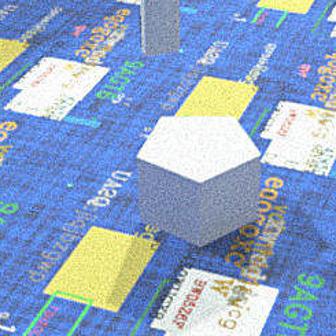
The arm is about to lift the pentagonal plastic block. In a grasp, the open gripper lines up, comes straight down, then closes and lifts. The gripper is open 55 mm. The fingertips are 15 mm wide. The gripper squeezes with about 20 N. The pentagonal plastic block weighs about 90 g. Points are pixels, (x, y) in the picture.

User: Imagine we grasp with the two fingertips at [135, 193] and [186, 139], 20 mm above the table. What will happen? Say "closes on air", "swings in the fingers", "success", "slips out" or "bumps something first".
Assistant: success
